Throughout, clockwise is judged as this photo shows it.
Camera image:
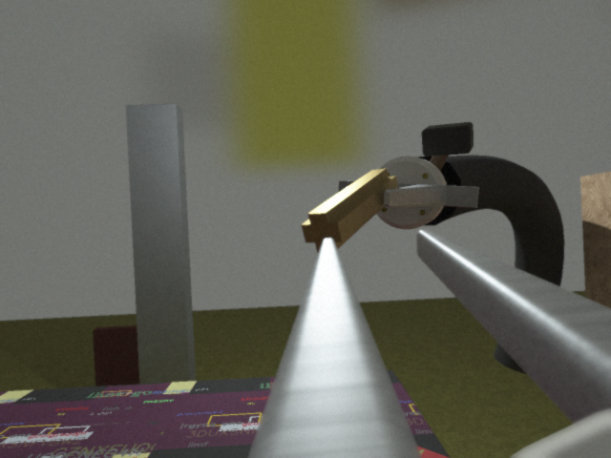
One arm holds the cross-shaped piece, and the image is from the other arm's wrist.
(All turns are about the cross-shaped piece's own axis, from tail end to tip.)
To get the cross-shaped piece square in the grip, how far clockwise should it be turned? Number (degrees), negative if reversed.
10
